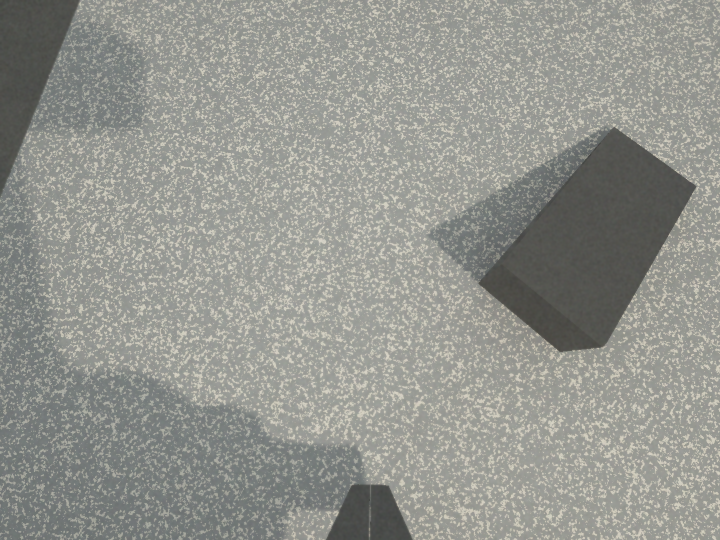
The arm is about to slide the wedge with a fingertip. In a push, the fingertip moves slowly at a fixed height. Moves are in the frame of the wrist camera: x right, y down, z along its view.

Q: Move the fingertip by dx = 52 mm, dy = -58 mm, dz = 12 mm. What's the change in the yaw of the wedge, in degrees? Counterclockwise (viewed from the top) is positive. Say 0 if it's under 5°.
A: 0

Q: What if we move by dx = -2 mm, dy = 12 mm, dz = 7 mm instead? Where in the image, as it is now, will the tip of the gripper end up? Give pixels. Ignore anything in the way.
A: [364, 518]
